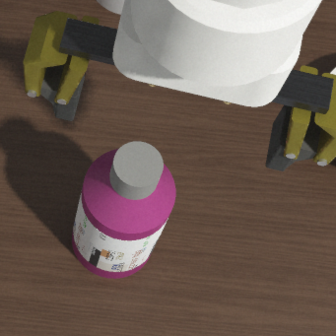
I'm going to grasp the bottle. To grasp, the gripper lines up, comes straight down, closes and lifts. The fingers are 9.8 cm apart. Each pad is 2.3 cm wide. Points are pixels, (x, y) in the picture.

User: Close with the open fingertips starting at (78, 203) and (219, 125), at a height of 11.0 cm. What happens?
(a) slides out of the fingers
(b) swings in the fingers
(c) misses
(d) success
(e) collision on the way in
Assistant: d
